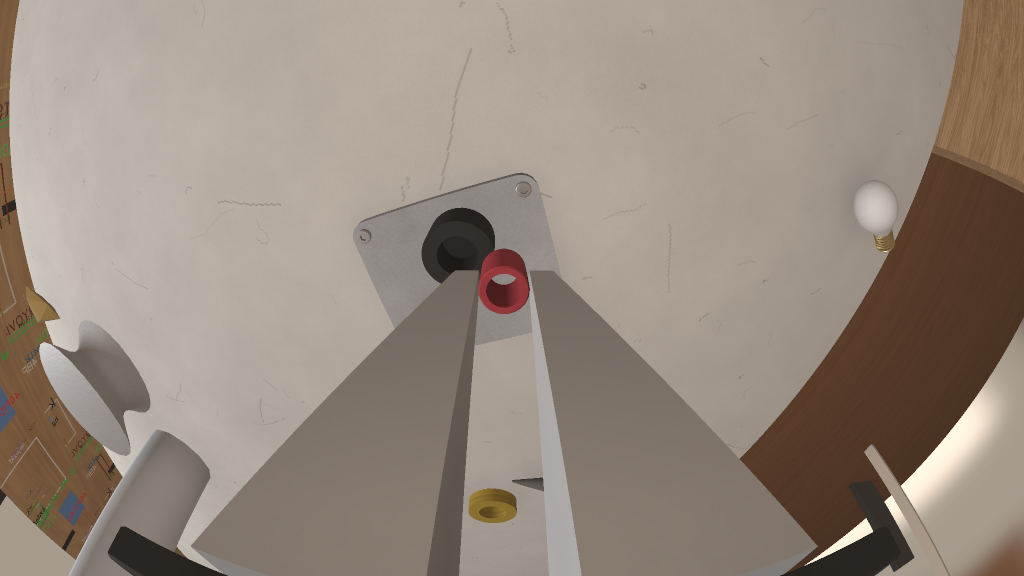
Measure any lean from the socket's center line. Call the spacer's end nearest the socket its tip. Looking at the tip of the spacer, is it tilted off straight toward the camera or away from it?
Away
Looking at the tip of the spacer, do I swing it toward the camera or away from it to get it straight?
Toward
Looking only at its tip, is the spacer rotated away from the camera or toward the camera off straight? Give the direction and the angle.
Away from the camera, 9°
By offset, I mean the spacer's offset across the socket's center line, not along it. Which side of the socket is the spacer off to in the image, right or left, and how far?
Right, 15.7 mm
